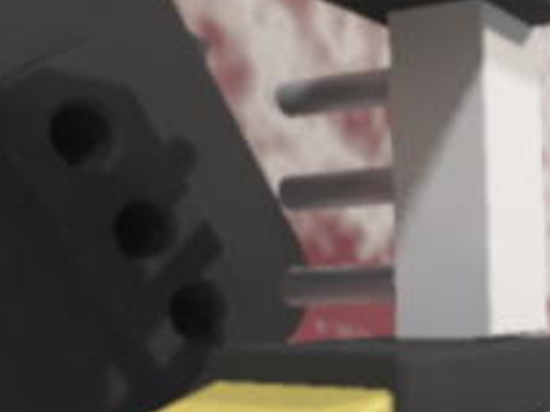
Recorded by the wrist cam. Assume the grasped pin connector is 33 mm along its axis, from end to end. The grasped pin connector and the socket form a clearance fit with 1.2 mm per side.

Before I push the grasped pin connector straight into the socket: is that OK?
No. Roll the grasped pin connector 36 deg anticlockwise, as seen from its rear end. Shift the grasped pin connector 3.6 mm toward the bottom of the picture and 15.2 mm toward the viewer. Then slide it straight in.

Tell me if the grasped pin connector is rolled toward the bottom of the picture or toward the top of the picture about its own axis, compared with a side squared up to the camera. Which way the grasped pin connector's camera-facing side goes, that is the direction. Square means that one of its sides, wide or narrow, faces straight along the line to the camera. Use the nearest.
up

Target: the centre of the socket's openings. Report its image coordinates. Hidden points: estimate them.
(146,229)

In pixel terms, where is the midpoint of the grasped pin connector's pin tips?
(291,193)

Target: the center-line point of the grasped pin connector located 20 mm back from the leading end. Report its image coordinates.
(423,182)

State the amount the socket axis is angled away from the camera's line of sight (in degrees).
39

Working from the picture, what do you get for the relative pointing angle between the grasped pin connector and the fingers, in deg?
91

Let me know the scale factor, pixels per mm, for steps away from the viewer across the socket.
7.8

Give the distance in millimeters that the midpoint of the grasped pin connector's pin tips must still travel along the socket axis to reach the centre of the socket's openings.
7.4 mm

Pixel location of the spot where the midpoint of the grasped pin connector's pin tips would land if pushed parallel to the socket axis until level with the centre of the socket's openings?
(247,195)

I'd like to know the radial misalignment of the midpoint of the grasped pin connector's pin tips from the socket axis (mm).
15.6

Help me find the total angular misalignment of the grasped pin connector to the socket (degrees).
2
